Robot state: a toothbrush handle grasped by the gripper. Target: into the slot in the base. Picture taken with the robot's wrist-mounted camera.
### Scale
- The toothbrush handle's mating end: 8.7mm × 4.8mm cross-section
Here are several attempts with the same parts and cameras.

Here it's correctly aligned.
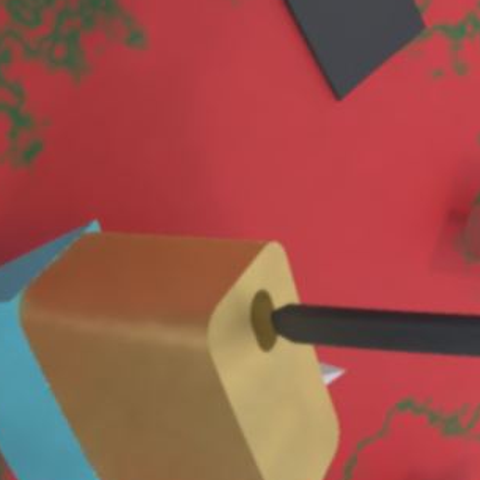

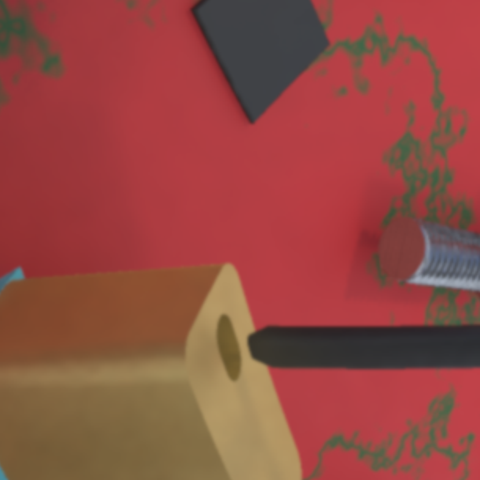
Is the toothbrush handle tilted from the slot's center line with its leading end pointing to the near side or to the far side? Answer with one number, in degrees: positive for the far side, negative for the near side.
1.6

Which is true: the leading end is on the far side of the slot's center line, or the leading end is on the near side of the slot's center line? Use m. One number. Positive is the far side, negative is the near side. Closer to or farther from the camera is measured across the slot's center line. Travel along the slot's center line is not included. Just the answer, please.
-0.0001

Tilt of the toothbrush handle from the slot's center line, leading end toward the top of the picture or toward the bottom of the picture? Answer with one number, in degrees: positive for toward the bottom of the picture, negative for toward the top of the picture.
-4.0
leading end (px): (251, 346)
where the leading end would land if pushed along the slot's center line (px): (229, 348)

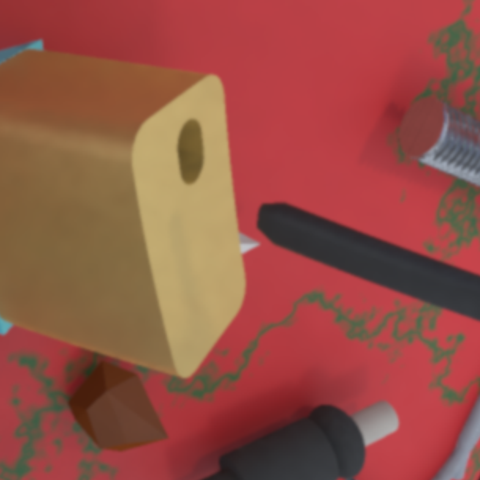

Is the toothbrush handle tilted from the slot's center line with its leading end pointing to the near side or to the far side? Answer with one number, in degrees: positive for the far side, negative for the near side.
-7.4

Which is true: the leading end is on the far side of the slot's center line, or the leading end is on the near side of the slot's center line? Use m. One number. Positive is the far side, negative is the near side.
-0.0055

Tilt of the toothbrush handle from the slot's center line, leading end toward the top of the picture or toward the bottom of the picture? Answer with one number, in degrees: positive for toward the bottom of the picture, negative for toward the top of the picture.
-10.0
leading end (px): (260, 216)
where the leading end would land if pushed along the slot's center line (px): (168, 197)

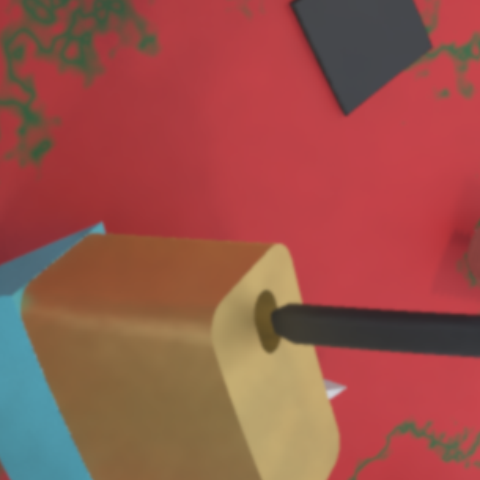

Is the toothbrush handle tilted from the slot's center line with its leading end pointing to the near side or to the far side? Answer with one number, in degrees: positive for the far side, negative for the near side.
0.0

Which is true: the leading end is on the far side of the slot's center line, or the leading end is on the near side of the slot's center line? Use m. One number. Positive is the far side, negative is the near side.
0.0002

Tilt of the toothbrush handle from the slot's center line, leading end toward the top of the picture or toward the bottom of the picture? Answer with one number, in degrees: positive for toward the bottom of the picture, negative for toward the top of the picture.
0.0
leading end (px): (275, 322)
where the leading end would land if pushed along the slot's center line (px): (268, 321)

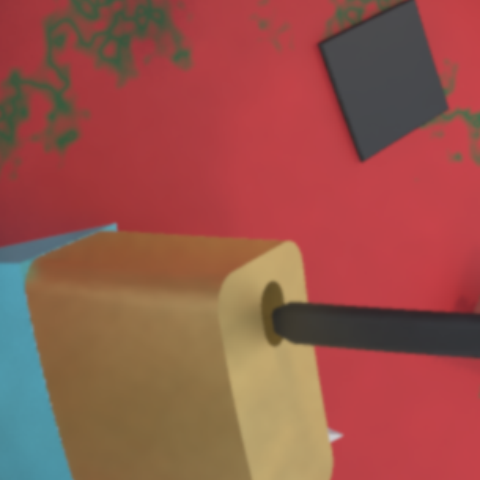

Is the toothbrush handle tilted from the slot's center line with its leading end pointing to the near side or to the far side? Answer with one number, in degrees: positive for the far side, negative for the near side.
0.1

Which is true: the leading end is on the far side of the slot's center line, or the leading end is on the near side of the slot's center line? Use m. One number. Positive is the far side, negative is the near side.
0.0006

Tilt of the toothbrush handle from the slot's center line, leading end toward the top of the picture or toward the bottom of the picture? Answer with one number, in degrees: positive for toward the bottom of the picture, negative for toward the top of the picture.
-0.1
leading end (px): (276, 321)
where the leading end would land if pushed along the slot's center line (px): (275, 321)

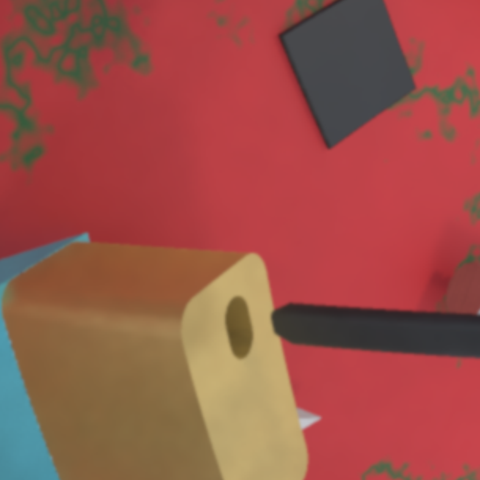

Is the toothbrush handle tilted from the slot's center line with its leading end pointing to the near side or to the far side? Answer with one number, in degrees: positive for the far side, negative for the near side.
-0.1

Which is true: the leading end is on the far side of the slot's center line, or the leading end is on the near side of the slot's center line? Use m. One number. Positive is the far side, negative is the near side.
-0.0007

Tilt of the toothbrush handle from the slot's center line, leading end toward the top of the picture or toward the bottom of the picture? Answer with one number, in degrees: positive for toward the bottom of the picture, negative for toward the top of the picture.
0.1
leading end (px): (275, 322)
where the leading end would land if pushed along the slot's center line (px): (238, 318)

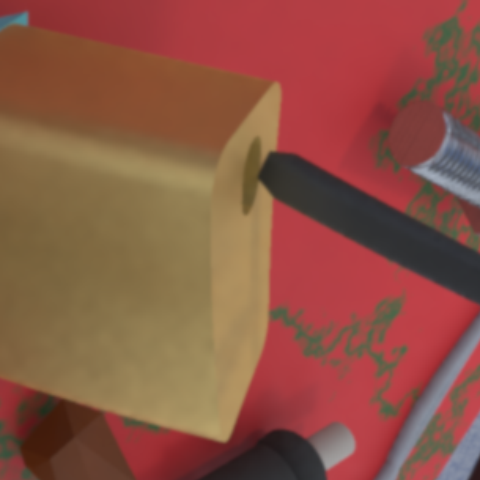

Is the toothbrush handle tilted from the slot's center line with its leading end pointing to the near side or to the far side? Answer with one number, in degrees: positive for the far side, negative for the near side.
-8.6

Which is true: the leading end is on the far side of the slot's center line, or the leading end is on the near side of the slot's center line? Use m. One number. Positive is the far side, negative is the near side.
0.0026

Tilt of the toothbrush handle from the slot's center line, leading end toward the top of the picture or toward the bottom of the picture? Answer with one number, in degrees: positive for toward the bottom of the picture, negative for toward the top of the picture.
-15.7
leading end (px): (263, 164)
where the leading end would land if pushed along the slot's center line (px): (258, 163)

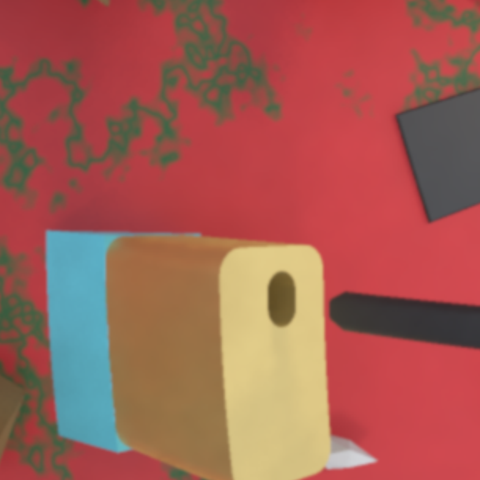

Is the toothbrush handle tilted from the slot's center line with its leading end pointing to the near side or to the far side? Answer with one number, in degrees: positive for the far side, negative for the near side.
0.1

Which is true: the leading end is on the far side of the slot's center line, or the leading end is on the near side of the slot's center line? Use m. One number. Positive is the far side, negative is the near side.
-0.0019

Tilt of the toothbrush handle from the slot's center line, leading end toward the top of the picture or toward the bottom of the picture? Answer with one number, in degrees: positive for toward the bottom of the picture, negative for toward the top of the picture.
0.0
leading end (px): (333, 309)
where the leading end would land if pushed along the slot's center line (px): (275, 301)
